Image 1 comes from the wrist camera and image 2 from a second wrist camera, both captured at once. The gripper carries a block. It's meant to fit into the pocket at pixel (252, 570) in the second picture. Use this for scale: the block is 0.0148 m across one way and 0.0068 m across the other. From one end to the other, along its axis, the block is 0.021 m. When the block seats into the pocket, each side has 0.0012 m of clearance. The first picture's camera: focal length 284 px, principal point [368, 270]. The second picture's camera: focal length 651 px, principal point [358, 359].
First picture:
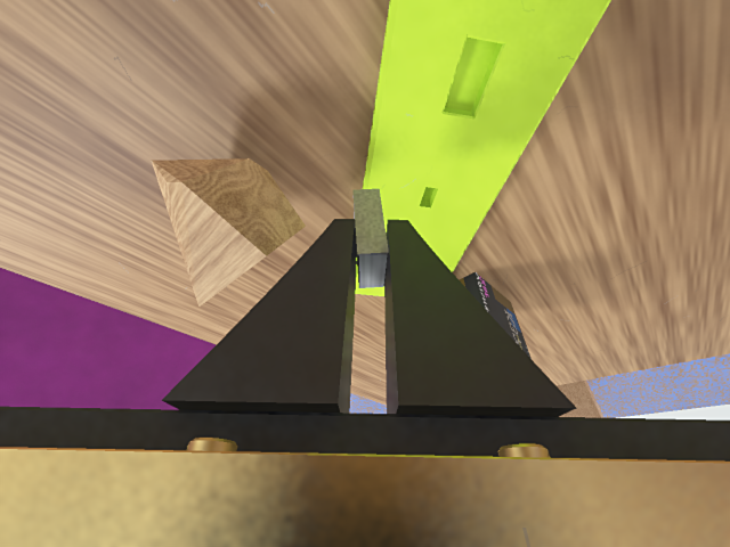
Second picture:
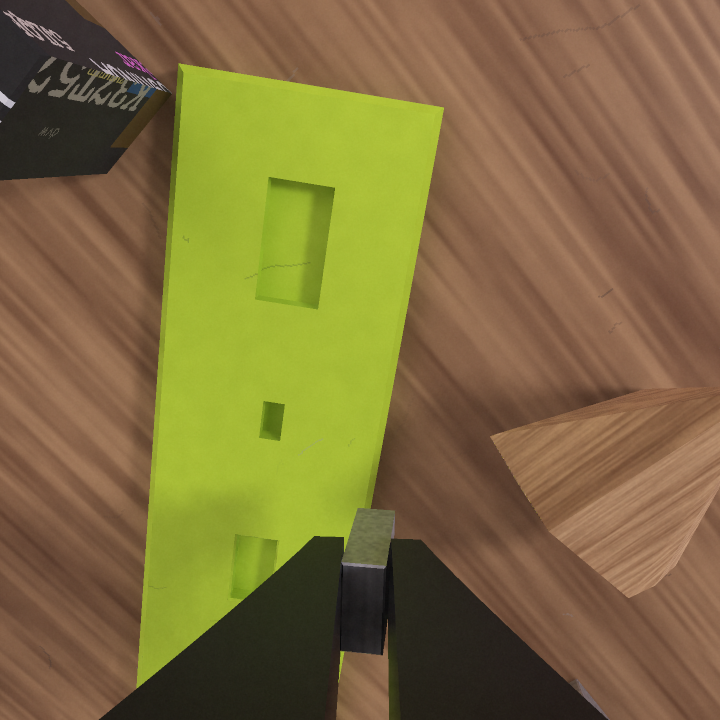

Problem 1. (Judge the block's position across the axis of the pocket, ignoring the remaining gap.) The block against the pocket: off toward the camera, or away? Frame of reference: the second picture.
toward the camera
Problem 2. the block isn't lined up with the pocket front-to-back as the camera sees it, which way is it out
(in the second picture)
forward, toward the camera
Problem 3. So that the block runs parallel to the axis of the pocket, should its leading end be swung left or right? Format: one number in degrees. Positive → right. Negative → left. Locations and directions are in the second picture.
-6
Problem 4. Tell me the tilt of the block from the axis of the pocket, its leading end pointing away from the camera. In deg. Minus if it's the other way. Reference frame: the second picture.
+6
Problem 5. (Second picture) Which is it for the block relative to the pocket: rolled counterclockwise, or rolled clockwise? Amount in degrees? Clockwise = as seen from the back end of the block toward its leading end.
8° counterclockwise
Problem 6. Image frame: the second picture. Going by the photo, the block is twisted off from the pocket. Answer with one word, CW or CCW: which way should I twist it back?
CW
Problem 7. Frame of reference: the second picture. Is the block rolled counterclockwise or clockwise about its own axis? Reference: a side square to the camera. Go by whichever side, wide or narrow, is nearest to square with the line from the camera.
counterclockwise
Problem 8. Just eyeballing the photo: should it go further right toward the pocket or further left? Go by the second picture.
It should go further left.
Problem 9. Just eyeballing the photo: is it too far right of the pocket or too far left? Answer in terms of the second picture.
It's too far right.
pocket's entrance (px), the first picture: [471, 81]
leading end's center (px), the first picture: [366, 209]
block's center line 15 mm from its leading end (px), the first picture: [370, 252]
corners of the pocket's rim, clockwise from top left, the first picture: [467, 37], [503, 44], [473, 117], [443, 112]
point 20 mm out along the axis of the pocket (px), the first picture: [490, 111]
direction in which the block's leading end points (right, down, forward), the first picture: [-0.08, -0.84, 0.54]
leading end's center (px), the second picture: [375, 546]
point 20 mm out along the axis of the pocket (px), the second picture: [234, 631]
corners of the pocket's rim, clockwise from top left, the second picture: [236, 535], [277, 541], [268, 604], [229, 599]
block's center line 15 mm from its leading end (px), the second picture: [366, 589]
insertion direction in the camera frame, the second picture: [0.03, -0.30, 0.95]
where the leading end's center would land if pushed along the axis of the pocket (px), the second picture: [375, 481]
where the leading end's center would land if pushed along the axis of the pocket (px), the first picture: [367, 162]
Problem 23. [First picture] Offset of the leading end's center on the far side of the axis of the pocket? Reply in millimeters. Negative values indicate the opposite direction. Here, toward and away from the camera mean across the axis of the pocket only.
+14
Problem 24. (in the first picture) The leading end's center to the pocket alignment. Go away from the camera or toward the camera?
toward
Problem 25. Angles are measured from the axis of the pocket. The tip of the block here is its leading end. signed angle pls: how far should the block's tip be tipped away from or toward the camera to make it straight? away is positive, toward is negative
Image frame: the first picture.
+8°
